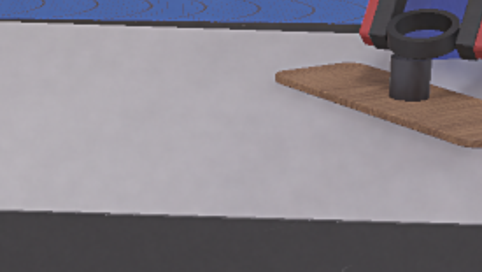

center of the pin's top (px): [411, 56]
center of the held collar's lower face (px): [424, 42]
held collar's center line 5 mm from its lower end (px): [423, 32]
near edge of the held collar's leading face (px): [424, 59]
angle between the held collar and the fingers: 56°
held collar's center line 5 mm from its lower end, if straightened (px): [425, 31]
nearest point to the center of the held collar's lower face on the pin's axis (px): [412, 44]
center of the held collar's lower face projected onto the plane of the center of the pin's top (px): [423, 55]

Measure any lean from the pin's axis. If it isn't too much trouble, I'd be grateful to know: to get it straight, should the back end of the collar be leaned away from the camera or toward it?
Away

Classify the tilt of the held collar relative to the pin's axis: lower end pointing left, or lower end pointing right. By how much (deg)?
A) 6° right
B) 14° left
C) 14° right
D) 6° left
A

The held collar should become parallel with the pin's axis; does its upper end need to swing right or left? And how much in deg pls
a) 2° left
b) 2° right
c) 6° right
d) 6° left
c

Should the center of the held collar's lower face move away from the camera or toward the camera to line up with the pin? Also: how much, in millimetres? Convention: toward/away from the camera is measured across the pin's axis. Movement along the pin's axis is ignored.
Unclear from this view: somewhere between 18 mm toward and 1 mm toward. A closer look or another angle would help.
